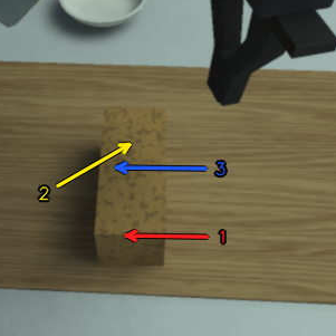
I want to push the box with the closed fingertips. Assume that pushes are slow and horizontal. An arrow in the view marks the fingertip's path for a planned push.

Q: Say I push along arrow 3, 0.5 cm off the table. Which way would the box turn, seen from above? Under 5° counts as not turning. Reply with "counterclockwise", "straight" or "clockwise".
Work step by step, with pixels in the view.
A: The push goes from [205, 168] to [116, 167].
In the view, it goes mostly left.
The center of mass is at [133, 185]. Projected to the push's height, it's at [133, 197].
The push's line passes above the center of mass.
Pushing left, above the center of mass, turns it counterclockwise.
Answer: counterclockwise
